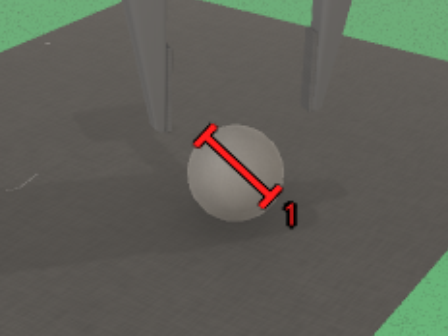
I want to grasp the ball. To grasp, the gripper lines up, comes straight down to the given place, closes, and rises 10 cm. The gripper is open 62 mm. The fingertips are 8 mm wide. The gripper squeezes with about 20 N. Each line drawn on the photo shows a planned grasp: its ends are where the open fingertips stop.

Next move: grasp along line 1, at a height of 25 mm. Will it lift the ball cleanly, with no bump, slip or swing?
Yes
